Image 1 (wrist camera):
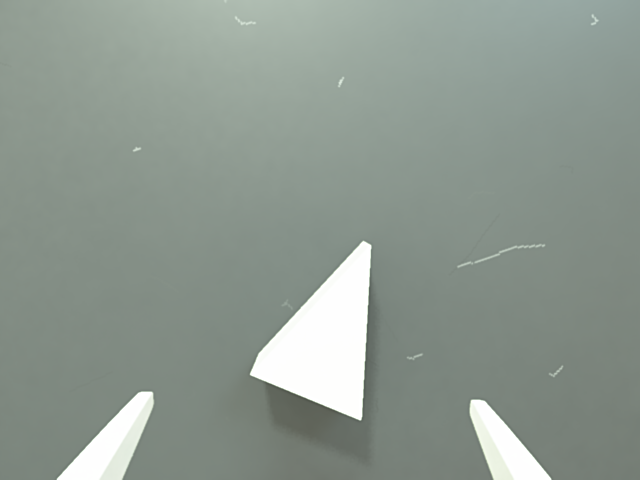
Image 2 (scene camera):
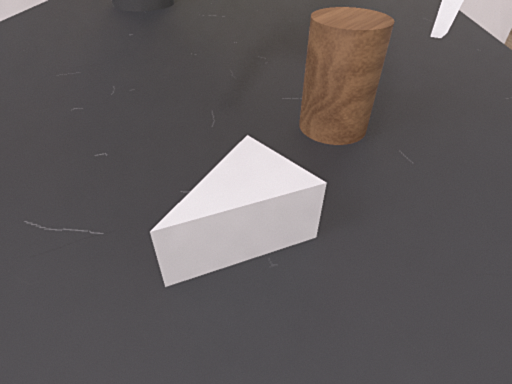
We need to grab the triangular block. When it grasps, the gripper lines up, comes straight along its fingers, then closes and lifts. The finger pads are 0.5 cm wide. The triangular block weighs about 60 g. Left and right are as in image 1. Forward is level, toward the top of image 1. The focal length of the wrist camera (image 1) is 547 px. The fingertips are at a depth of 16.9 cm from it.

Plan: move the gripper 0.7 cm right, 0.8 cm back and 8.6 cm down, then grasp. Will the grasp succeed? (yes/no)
yes
